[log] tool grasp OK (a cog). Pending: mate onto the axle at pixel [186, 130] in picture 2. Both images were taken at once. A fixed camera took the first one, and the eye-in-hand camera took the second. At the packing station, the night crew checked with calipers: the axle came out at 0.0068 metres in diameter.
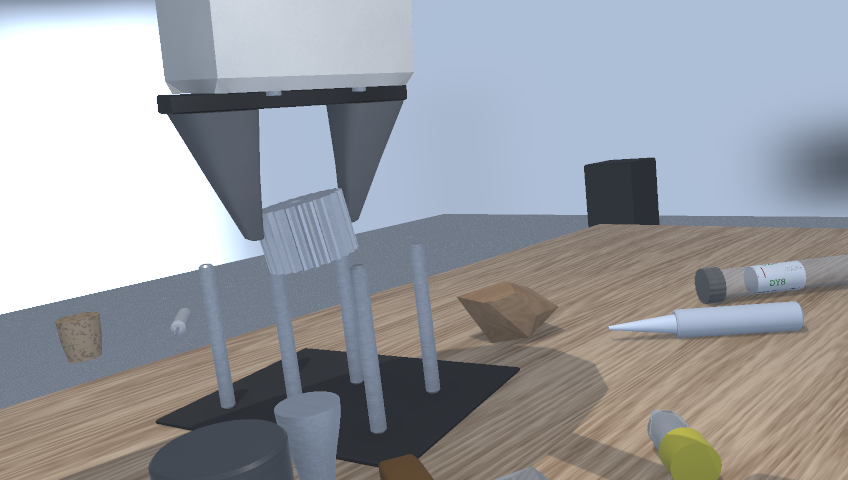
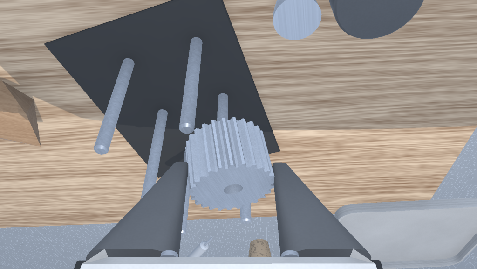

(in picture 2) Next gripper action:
Swing the cog's back end 8.8° left and 2.6° towards the camera, pivoting on its leading end. Move the cog 18 mm left and 1 mm towards the camera. Then guide it straight on.
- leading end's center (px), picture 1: (314, 259)
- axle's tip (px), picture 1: (357, 265)
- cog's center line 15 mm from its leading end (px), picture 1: (303, 222)
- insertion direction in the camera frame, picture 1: [0.11, 0.98, 0.15]
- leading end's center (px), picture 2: (225, 143)
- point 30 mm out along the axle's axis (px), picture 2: (180, 186)
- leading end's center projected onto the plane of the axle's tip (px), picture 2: (225, 134)
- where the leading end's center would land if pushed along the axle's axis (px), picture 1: (316, 273)
